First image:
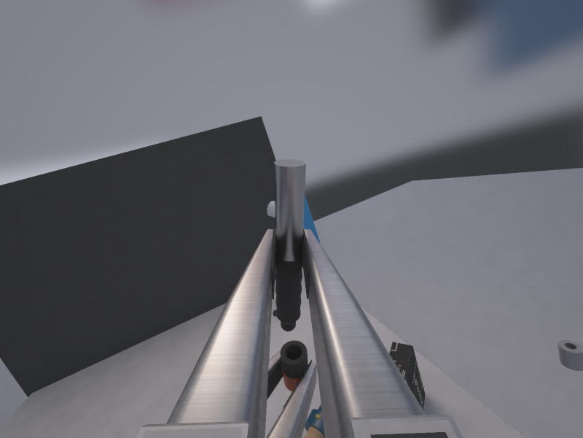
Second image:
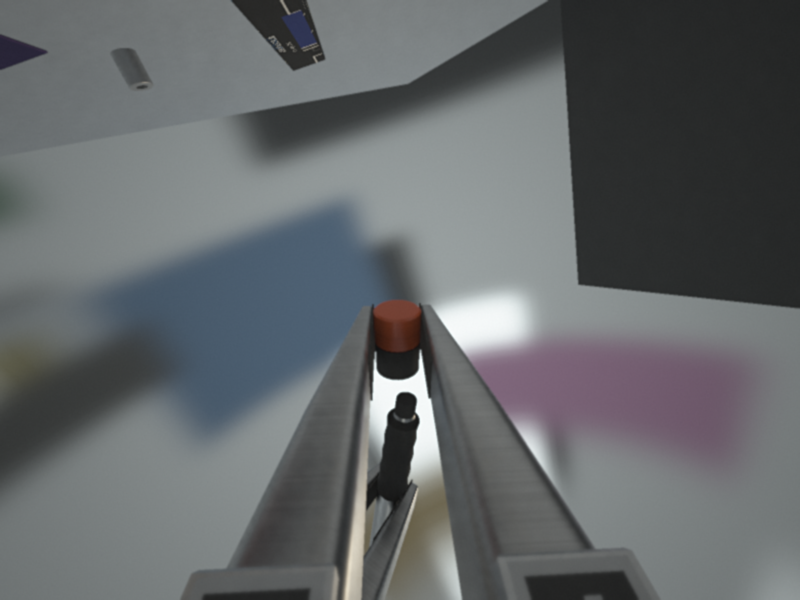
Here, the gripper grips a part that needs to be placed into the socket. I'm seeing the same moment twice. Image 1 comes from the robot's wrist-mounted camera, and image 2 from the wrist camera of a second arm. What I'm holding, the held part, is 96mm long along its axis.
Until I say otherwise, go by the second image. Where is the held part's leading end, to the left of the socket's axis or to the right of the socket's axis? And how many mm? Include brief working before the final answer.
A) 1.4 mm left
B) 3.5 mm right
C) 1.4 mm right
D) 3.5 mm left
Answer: Tip at (406, 398), socket at (397, 366)
Gap along the axis ≈ 17.4 mm
Pushed straight in, it lands at (407, 362)
Its miss has a component of 9.3 px to the right
Scale that way ≈ 2.65 px/mm
Offset = 9.3 / 2.65 = 3.5 mm
Answer: B
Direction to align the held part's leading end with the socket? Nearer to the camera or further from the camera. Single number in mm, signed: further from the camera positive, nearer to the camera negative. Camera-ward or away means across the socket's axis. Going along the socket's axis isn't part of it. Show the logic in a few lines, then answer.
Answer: The second image: tip at (406, 398), socket at (397, 366)
The first image: tip at (288, 324), socket at (293, 351)
Let g be the gap along the axis, d the offset away from the second image's camera, and s the offset to the right in the second image
s ≈ 3.5 mm
In the second image it looks 12.5 mm out along the axis: 0.8 g - 0.6 d + 0.01 s = 12.5
In the first image it looks 14.0 mm out along the axis: 0.63 g + 0.65 d + 0.43 s = 14.0
Solving: g = 17.4 mm, d = 2.4 mm
Answer: -2.4
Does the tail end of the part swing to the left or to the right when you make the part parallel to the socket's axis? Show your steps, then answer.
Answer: Tip at (406, 398)
50 mm back along its center line: (392, 485)
If it were straight, that would be at (406, 480)
The difference has a component of 14.5 px to the left
At about 2.14 px/mm, that's 14.5 / 2.14 = 6.8 mm
Its tail end leans asin(6.8 / 50) = 8° that way, so its tip points to the right
Answer: right
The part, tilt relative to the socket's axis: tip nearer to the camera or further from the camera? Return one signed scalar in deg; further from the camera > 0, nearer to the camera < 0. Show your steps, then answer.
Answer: Tip at (406, 398)
50 mm back along its center line: (392, 485)
If it were straight, that would be at (406, 480)
The difference has a component of 6.3 px nearer to the camera
At about 2.04 px/mm, that's 6.3 / 2.04 = 3.1 mm
Its tail end leans asin(3.1 / 50) = 4° that way, so its tip points further from the camera
Answer: +4
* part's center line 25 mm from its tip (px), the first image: (288, 293)
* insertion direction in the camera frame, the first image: [0.08, 0.93, 0.35]
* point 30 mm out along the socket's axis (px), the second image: (398, 425)
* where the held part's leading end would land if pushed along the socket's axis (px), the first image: (290, 346)
